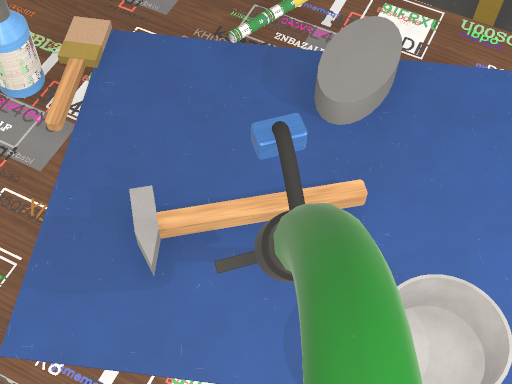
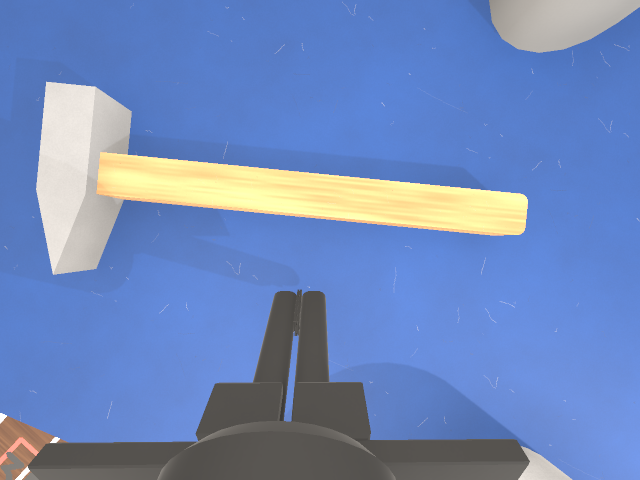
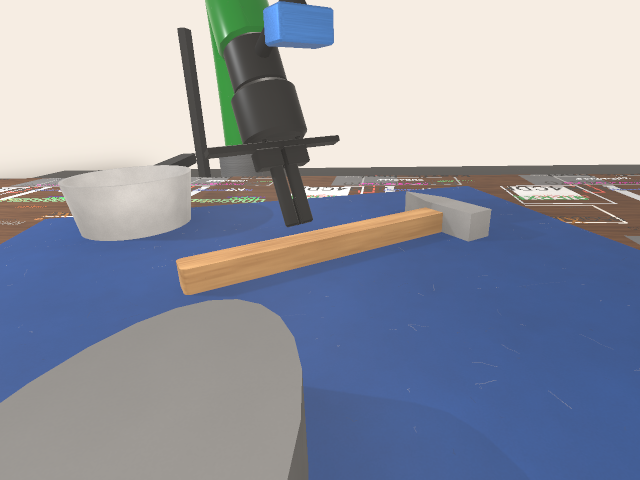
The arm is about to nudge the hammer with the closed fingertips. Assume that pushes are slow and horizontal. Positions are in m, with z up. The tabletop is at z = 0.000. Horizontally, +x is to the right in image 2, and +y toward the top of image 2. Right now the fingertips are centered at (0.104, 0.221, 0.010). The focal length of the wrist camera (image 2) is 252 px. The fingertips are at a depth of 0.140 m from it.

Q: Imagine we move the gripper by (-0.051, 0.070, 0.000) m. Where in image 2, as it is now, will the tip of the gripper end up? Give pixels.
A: (207, 170)

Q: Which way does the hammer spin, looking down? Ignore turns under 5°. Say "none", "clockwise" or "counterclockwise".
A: counterclockwise

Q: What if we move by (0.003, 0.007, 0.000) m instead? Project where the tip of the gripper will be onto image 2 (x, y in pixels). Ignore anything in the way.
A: (304, 283)

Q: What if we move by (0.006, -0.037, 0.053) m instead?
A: (306, 438)

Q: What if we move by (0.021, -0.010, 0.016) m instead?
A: (340, 323)

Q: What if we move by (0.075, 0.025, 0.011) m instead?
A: (444, 251)
